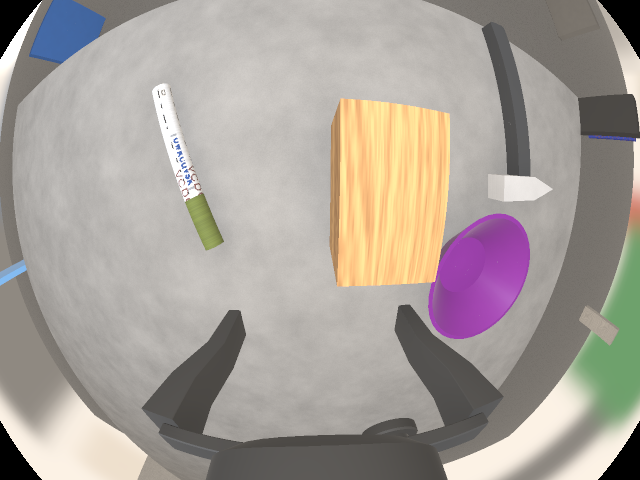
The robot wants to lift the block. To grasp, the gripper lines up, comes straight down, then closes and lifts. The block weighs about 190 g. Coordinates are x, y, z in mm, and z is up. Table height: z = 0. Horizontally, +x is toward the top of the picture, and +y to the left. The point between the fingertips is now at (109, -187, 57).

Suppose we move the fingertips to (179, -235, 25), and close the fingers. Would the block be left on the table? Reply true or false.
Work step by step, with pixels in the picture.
Open fingertips: (322, 197) and (454, 199)
Their height above the table: 25 mm
Way in: clear.
The fingers overlap it by 39 mm from their tips.
Width at the pads: 54 mm
Once gripped, the pads press on it head-on.
Weight: about 190 g
Center of mass: (379, 191), 4 mm horizontally from the middle of where it's gripped
The pads can hold that.
Answer: false

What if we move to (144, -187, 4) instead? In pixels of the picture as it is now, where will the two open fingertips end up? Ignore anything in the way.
(256, 241) and (380, 238)

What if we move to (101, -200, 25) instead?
(273, 306) and (398, 301)

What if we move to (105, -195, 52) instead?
(258, 324) and (405, 317)

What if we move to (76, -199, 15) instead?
(277, 324) and (389, 319)

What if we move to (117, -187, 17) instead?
(256, 281) and (381, 277)

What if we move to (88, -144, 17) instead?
(211, 310) and (323, 312)

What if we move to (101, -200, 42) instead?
(269, 320) and (405, 313)
